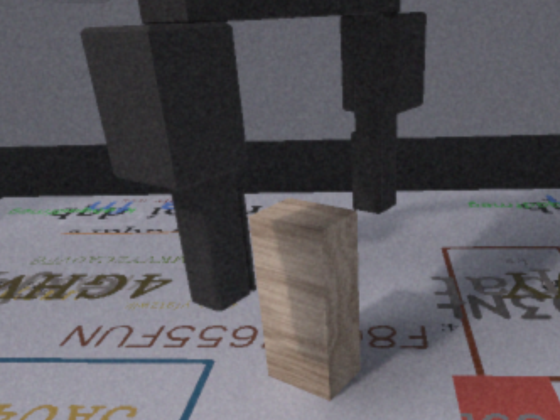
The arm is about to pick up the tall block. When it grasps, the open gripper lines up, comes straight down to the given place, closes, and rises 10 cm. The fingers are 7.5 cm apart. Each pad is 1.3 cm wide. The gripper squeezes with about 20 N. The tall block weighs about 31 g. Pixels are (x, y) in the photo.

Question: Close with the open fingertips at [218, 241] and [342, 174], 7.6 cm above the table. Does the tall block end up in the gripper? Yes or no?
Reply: No
